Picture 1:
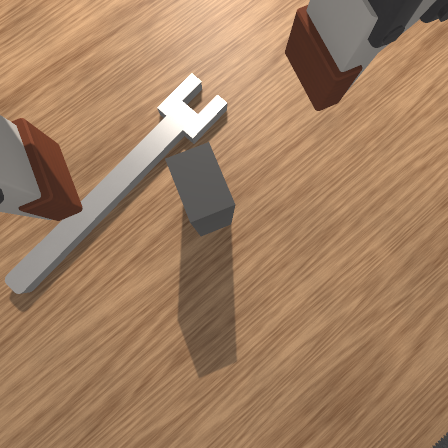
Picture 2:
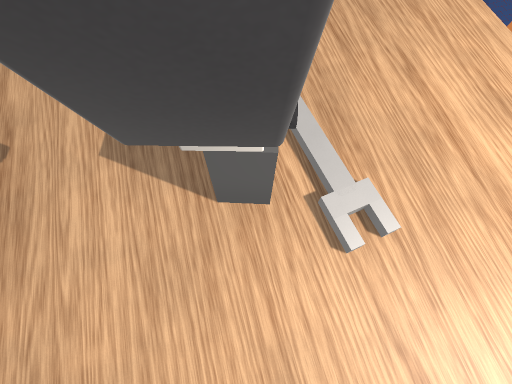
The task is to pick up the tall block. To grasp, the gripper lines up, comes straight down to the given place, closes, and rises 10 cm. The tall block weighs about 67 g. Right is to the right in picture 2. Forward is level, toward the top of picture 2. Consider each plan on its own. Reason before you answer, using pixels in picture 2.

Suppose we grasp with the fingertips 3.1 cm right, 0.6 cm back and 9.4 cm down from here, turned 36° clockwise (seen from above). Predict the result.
Open fingertips: [251, 219] and [322, 127]
Their height above the table: 4.1 cm
Way in: clear.
The fingers overlap it by 3.1 cm from their tips.
They meet a corner or a slope.
That's too steep for friction to hold.
Answer: It slips out as the fingers close.

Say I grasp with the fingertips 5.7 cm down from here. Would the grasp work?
Open fingertips: [234, 197] and [239, 67]
Their height above the table: 7.8 cm
Way in: clear.
Between the pads: nothing. They close 0.5 cm short of it.
Answer: No.

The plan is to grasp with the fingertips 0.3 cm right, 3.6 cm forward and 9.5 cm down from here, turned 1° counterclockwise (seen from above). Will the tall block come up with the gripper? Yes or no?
Open fingertips: [245, 72] and [246, 167]
Their height above the table: 4.0 cm
Way in: a finger hits the tall block at [267, 151].
Answer: No

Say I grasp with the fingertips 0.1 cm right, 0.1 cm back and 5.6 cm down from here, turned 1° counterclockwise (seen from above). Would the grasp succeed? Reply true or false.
Open fingertips: [240, 66] and [239, 198]
Their height above the table: 7.9 cm
Way in: clear.
Between the pads: nothing. They close 0.7 cm short of it.
Answer: false

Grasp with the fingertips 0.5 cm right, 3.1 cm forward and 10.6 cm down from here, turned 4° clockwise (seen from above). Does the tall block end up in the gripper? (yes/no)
Open fingertips: [243, 182] and [253, 88]
Their height above the table: 2.9 cm
Way in: a finger hits the tall block at [263, 149].
Answer: no
